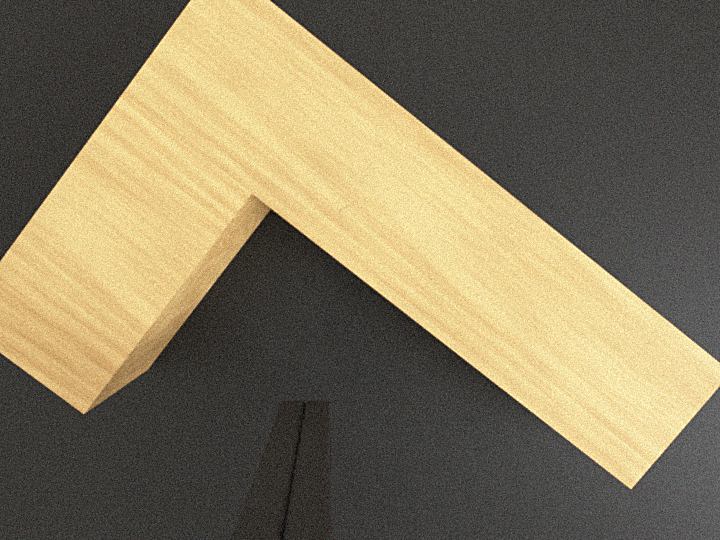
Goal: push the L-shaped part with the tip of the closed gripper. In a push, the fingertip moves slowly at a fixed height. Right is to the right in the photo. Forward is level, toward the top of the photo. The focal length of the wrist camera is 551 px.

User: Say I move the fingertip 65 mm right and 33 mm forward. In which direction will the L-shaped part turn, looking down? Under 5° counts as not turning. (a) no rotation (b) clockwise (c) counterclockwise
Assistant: c

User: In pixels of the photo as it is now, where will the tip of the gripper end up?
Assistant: [659, 246]

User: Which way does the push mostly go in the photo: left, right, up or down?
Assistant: right

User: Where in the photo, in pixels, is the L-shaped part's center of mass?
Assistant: [336, 239]
